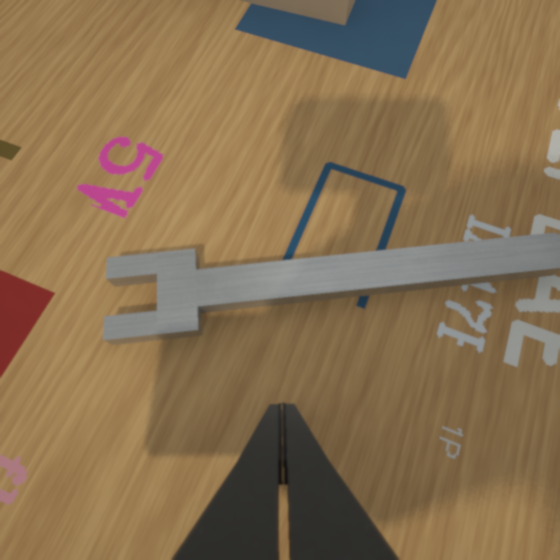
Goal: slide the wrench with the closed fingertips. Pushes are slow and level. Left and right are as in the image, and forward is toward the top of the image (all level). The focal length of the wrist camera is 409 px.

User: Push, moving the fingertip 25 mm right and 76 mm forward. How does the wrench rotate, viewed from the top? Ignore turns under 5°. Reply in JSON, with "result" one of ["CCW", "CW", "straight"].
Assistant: {"result": "straight"}
